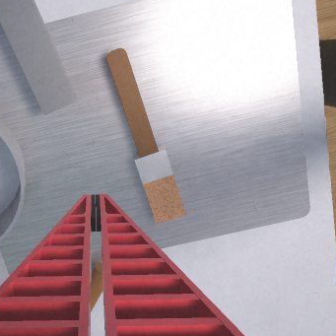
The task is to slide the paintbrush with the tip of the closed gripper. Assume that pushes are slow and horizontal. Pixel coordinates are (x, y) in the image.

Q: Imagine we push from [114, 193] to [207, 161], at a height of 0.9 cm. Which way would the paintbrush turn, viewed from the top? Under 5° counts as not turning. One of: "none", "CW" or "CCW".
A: CCW
